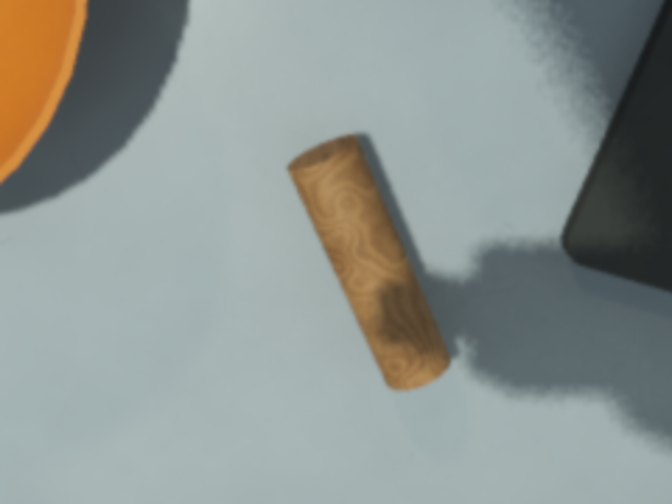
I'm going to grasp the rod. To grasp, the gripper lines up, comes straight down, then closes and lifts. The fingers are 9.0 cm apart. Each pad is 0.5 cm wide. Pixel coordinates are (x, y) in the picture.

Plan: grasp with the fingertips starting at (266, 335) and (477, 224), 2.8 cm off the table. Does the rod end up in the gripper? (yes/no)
no
